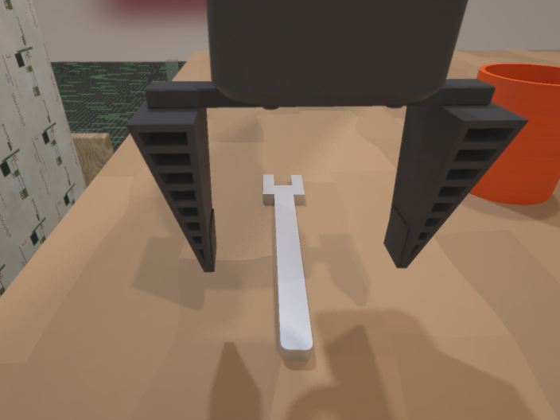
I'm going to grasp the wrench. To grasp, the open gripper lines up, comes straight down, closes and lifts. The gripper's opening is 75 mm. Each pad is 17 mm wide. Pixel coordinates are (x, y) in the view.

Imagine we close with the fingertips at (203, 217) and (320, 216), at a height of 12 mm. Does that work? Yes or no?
No
